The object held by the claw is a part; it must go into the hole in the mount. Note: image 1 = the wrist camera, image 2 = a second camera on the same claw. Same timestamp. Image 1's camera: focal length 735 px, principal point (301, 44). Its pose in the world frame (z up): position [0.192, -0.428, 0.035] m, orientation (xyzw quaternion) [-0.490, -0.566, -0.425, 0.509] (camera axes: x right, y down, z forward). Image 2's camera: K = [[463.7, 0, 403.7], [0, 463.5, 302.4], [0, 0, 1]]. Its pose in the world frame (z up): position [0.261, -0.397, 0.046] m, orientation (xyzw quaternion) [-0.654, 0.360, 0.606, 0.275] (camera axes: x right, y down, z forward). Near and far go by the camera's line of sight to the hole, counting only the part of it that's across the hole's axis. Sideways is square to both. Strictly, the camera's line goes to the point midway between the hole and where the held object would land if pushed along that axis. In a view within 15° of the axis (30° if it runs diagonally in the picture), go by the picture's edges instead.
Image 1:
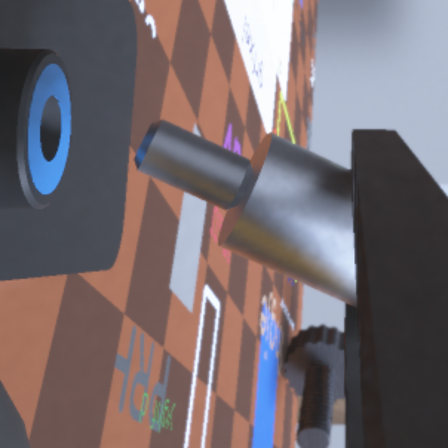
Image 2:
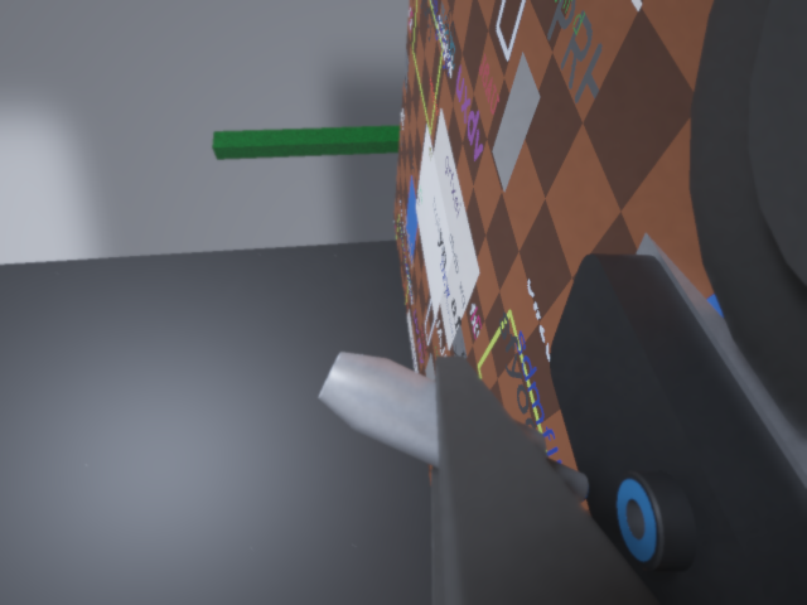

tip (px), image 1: (142, 141)
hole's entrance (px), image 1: (50, 128)
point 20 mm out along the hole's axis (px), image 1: (268, 132)
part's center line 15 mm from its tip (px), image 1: (280, 204)
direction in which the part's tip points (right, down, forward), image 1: [-0.89, -0.44, -0.12]
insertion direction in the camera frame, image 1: [-1.00, -0.02, -0.01]
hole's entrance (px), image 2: (635, 518)
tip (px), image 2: (581, 491)
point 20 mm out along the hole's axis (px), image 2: (511, 517)
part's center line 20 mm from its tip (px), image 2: (476, 442)
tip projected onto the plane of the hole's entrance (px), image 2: (627, 491)
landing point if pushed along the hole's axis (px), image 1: (63, 139)
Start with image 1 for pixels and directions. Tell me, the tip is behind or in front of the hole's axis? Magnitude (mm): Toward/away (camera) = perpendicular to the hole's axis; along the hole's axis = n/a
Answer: 4.1 mm behind
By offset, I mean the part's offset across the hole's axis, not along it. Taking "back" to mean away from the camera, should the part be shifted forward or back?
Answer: forward
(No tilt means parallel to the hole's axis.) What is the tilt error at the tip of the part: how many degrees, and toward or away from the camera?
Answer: 10° toward the camera
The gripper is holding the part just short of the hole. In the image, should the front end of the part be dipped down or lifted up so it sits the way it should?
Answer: down
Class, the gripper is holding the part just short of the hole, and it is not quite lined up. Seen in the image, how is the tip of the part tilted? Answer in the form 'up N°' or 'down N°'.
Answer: up 24°
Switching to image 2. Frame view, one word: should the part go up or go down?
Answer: down
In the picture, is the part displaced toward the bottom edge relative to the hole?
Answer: No
